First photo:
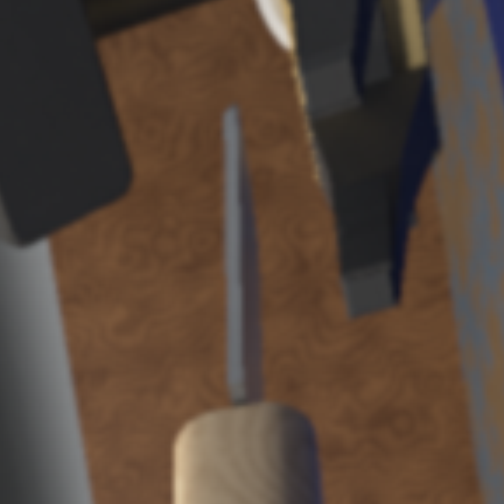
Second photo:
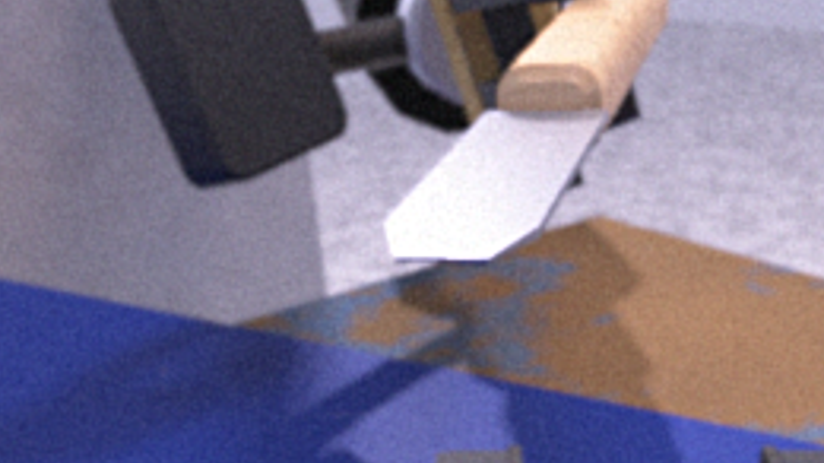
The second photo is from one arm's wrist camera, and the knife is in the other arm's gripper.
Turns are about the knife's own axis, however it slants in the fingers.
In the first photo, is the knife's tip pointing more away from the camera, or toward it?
away
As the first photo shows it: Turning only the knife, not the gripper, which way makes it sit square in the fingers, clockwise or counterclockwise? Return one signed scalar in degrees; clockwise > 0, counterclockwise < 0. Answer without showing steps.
16
